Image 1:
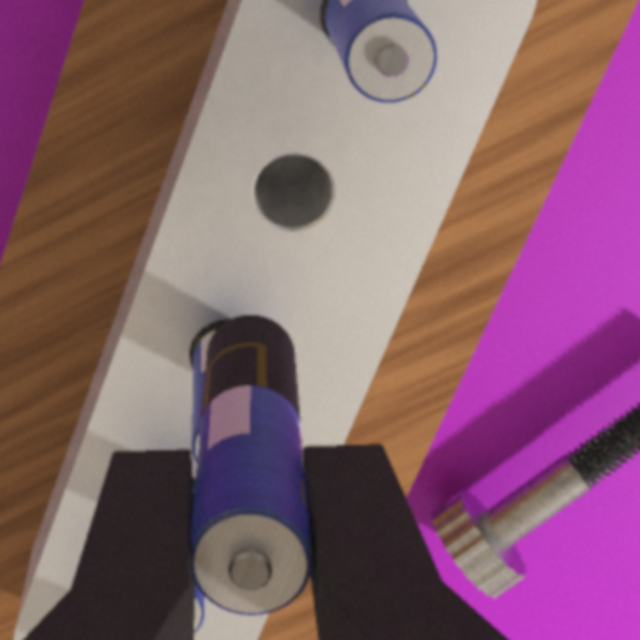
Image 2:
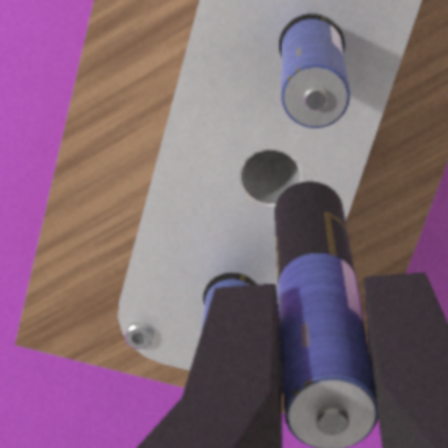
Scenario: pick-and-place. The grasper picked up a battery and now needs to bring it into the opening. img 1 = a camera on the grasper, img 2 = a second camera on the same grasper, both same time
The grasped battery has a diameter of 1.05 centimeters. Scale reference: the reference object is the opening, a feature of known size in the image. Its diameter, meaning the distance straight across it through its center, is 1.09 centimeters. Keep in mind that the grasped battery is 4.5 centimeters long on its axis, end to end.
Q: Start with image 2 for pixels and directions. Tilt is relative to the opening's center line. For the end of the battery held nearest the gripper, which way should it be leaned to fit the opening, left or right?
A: left

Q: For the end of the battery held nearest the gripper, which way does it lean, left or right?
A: right

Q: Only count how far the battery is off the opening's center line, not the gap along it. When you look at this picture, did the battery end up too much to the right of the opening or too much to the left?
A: right

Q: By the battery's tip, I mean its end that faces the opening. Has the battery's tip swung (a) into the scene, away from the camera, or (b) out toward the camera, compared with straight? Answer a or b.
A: b

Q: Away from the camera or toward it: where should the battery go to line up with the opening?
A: Away from it

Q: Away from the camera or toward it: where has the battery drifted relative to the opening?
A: Toward it
